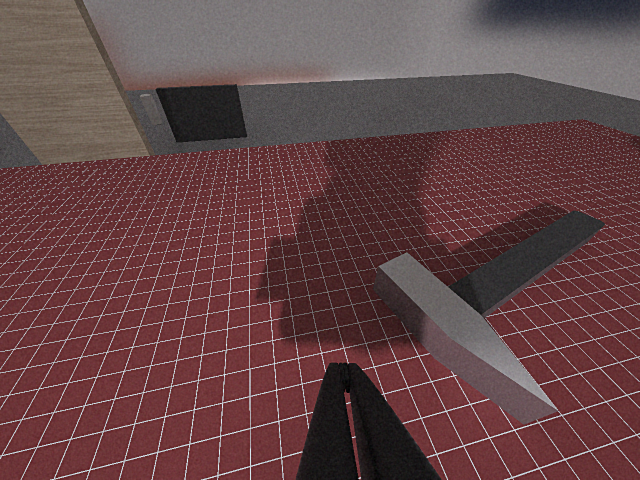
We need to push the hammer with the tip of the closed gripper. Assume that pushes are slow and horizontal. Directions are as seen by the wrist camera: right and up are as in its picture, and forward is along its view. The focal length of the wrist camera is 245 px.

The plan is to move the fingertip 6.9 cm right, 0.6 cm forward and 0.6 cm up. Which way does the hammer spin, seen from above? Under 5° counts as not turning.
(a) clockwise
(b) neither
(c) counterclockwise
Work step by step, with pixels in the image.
The push goes from (342, 368) to (477, 350).
In the image, it goes mostly right.
The center of mass is at (446, 308).
The push's line passes below the center of mass.
Pushing right, below the center of mass, turns it counterclockwise.
Answer: c

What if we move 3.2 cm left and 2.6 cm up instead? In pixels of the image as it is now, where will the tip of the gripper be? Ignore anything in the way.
(276, 314)

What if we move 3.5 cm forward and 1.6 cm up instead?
(337, 313)
